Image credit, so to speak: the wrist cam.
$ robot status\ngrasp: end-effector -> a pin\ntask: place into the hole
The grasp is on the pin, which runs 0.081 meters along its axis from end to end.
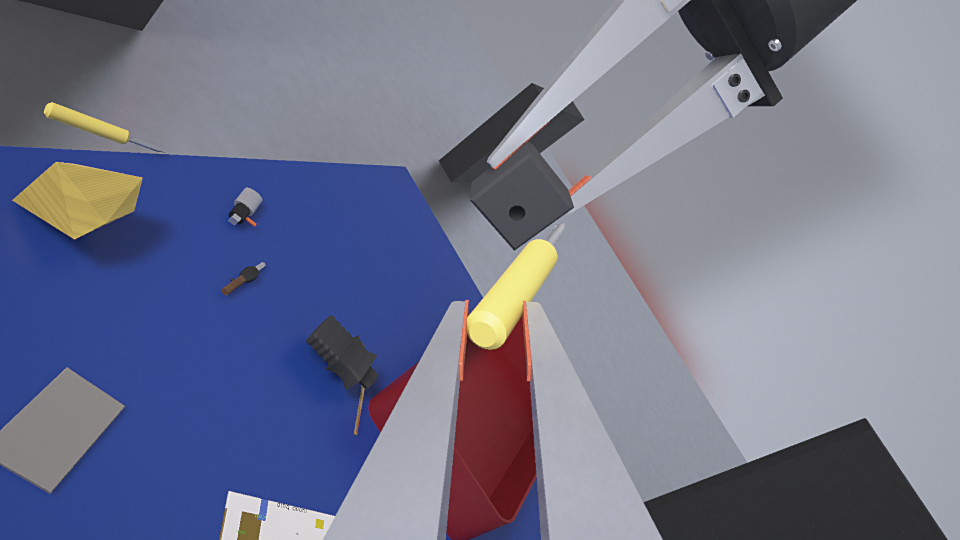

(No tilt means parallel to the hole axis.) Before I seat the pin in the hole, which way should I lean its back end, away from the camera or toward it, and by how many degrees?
Away from the camera, by 5 degrees.

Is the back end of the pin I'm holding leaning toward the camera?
Yes.

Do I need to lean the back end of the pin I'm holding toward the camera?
No.

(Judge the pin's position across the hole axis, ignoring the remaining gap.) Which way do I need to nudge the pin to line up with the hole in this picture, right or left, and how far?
Left, 17 mm

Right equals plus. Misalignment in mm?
17 mm

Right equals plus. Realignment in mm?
-17 mm

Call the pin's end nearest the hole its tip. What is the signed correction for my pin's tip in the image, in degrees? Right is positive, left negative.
-20°

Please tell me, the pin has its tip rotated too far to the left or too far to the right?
Too far to the right.
